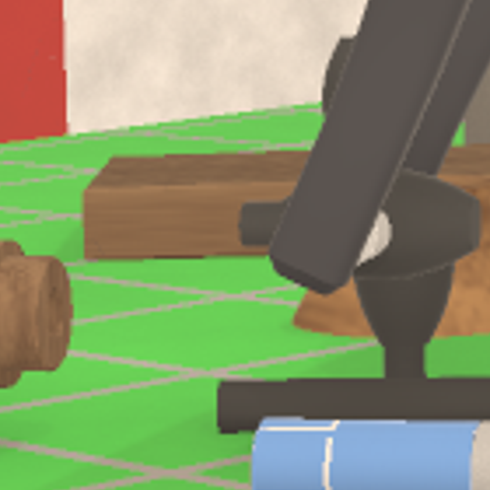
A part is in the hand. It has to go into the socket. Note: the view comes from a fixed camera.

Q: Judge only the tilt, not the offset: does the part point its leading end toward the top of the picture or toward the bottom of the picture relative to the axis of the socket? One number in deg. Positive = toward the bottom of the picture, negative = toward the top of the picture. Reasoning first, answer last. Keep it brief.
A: Leading end at (244, 224)
20 mm back along its center line: (412, 224)
If it were straight, that would be at (412, 224)
The difference has a component of 0.2 px toward the top of the picture
At about 8.66 px/mm, that's 0.2 / 8.66 = 0.0 mm
Its back end leans asin(0.0 / 20) = 0° that way
Final answer: 0

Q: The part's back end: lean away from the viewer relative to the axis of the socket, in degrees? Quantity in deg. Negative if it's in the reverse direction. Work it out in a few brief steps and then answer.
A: If it were straight, the part would be seen about 74° from end-on
It's seen about 74° from end-on
Its back end leans 74 - 74 = 0°
Final answer: 0
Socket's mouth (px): (55, 313)
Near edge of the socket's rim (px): (47, 314)
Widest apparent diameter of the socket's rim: 50 px
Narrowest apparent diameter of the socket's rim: 16 px
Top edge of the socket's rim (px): (55, 288)
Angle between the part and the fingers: 65°
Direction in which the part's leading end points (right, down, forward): [-0.91, -0.04, 0.41]
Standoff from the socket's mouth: 23.3 mm
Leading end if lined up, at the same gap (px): (242, 315)
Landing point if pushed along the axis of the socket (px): (57, 225)
